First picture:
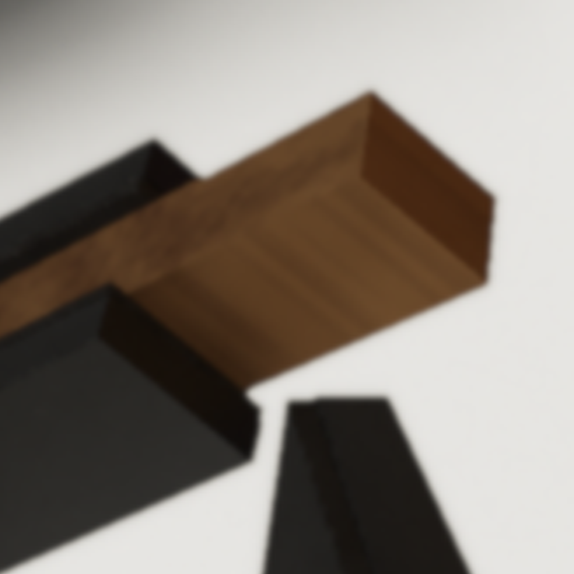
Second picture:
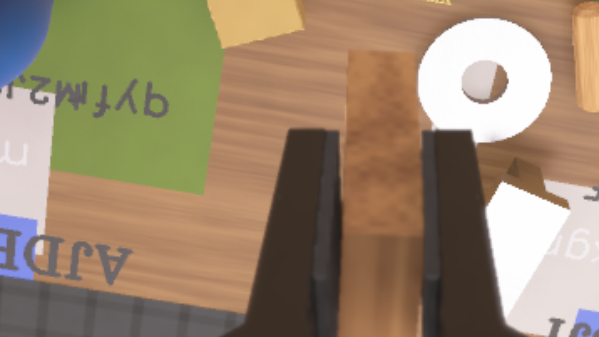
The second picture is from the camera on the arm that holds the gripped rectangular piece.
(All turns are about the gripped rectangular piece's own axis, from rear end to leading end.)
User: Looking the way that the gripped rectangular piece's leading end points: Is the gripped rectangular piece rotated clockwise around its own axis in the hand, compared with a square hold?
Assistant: yes
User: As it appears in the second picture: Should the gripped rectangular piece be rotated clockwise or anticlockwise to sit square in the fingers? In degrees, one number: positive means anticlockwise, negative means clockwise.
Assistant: 3.7
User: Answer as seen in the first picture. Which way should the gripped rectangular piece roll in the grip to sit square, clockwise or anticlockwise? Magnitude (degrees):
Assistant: 3.7 deg clockwise
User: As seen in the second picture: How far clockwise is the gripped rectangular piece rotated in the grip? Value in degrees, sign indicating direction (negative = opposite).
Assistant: 3.7
